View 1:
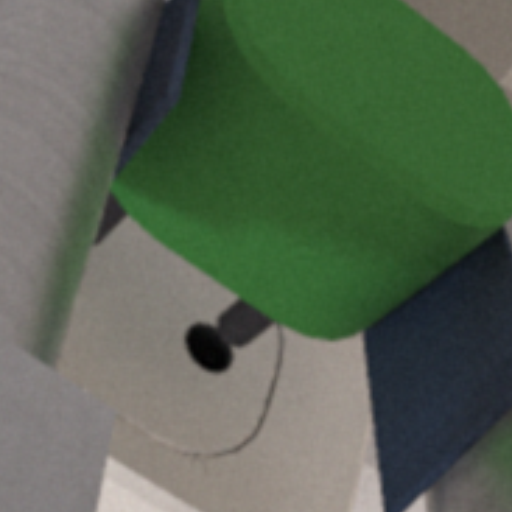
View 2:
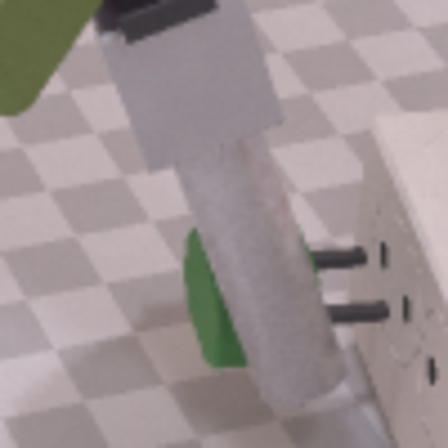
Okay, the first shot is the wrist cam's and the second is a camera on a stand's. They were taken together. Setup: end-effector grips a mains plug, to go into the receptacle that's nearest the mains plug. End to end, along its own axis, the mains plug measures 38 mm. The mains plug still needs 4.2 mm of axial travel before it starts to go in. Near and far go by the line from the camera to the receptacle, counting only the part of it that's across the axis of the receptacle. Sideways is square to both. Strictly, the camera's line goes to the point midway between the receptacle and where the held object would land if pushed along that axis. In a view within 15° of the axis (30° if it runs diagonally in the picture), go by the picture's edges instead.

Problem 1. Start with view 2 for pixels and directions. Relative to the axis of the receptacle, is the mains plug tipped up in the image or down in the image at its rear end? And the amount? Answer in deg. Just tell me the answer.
0 deg
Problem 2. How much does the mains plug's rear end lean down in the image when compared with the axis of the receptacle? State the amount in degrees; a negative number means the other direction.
0
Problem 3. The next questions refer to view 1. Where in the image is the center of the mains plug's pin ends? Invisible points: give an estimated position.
[157, 282]
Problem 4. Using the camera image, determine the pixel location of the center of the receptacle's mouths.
[137, 299]
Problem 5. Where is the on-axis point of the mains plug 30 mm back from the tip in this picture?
[332, 123]
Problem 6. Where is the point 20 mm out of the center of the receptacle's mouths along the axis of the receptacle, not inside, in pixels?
[243, 203]
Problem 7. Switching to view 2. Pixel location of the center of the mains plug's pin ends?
[375, 283]
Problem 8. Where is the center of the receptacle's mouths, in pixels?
[394, 282]
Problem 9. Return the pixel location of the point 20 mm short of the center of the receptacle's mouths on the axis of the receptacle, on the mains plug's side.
[303, 290]
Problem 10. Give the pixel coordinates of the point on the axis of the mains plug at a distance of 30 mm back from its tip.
[238, 294]
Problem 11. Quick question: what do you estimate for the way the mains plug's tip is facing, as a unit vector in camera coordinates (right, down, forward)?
[0.99, -0.09, 0.13]
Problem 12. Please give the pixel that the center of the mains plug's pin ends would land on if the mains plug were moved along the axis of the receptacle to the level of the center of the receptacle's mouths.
[395, 281]
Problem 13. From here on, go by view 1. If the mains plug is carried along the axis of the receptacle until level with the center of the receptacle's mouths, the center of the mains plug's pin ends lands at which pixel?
[136, 301]
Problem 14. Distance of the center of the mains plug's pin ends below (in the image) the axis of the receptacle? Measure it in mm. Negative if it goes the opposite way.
0
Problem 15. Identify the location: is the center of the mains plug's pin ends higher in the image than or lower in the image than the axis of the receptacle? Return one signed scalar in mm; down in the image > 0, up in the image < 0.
0
